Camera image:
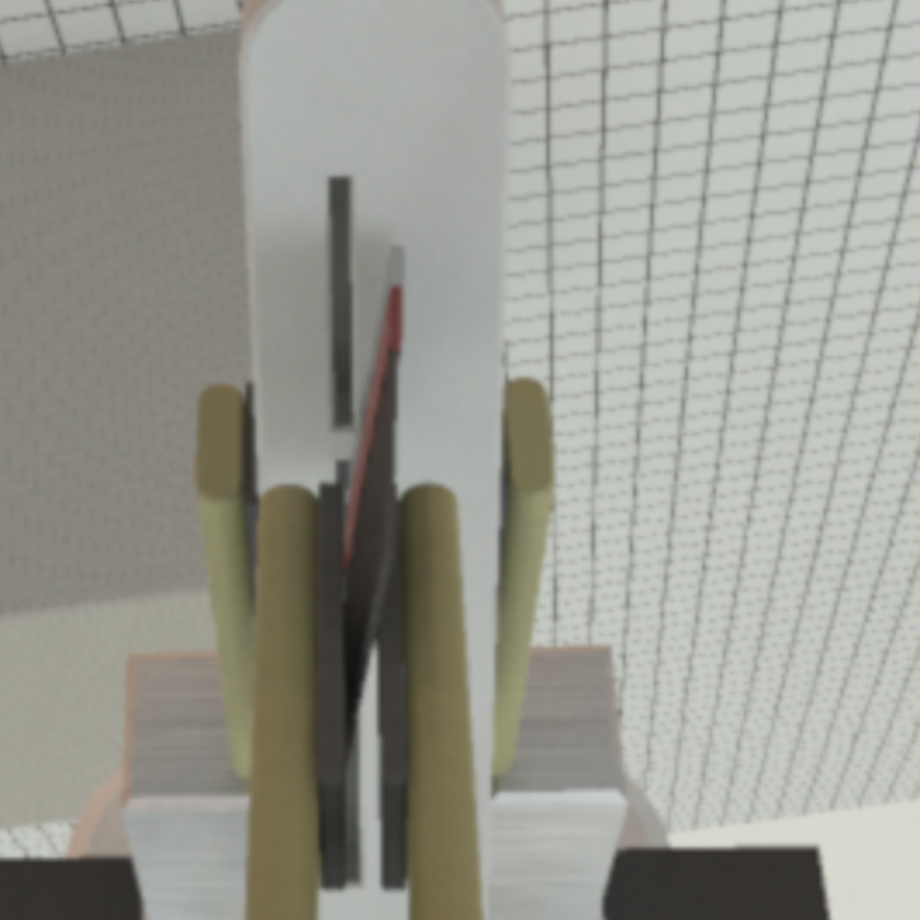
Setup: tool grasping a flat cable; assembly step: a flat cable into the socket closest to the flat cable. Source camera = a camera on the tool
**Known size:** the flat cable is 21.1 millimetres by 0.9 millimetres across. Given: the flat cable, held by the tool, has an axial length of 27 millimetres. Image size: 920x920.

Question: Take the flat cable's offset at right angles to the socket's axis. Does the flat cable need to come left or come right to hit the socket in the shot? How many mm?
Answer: Left, 2.2 mm
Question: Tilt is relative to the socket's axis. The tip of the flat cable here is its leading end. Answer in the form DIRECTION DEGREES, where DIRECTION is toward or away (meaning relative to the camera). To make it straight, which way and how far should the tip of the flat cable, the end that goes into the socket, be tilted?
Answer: away 3
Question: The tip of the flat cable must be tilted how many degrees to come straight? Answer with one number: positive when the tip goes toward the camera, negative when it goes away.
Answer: -3°
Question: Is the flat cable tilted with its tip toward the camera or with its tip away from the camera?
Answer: It's tilted 3° with its tip toward the camera.
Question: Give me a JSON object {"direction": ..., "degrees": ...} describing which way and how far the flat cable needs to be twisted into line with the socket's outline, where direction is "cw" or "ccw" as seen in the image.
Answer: {"direction": "ccw", "degrees": 8}
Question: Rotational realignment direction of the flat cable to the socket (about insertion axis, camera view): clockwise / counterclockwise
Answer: counterclockwise
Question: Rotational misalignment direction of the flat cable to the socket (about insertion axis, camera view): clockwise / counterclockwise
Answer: clockwise
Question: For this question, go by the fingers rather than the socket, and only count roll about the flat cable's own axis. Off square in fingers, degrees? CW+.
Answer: +8°
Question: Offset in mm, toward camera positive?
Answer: -4.0 mm
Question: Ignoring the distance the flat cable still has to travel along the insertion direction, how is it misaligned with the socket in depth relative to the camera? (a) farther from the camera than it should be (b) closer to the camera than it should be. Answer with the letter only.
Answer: a
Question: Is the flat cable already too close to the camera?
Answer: No
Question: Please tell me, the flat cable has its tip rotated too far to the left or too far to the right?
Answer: Too far to the right.
